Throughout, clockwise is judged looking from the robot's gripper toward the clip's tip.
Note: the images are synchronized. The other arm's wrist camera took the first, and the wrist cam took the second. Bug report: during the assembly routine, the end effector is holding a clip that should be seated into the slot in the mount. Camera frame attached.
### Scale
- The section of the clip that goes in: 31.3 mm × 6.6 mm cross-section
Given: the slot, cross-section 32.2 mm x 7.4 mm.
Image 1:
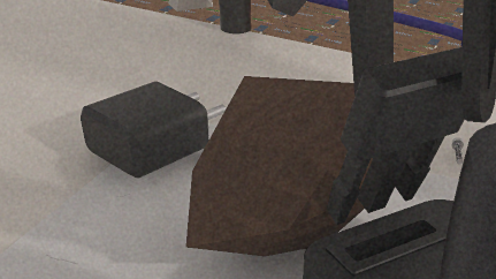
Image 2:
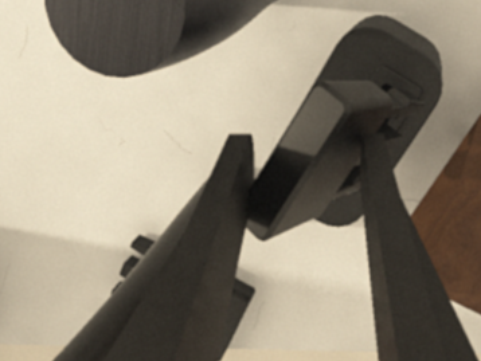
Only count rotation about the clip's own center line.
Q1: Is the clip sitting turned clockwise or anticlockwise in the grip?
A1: Clockwise
